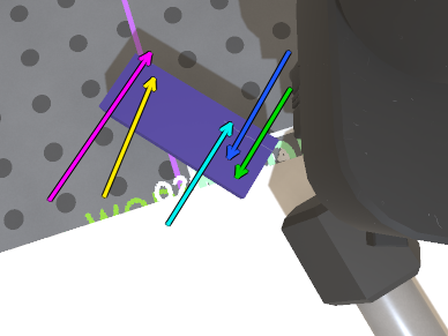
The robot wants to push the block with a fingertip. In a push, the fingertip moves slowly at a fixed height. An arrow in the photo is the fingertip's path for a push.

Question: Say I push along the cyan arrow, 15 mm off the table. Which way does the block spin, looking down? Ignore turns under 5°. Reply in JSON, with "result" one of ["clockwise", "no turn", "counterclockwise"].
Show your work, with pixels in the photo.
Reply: The push goes from (168, 224) to (230, 124).
In the photo, it goes mostly up.
The center of mass is at (189, 127).
The push's line passes right of the center of mass.
Pushing up, right of the center of mass, turns it counterclockwise.
Answer: {"result": "counterclockwise"}
